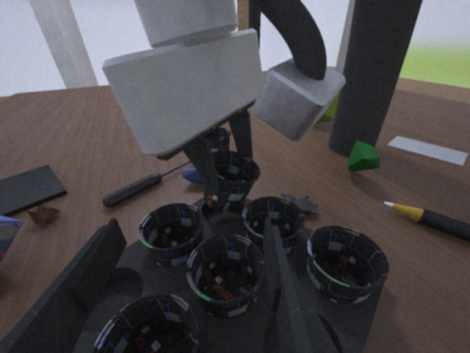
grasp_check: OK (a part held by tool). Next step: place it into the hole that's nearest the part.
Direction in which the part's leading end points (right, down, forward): [-0.27, 0.77, 0.57]
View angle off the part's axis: 49°
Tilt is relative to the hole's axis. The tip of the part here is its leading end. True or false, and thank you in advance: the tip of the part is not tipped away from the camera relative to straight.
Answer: False
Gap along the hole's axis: 10.8 mm
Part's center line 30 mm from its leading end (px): [230, 173]
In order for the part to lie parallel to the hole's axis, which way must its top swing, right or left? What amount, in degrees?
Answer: Left, 16°
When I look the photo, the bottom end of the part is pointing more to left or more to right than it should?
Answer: left
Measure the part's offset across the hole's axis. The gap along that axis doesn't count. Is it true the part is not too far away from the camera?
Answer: No
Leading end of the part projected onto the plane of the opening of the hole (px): [224, 205]
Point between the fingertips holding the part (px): [231, 175]
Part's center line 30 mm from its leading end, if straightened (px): [221, 172]
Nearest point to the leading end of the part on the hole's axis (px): [222, 200]
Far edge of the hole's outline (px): [222, 195]
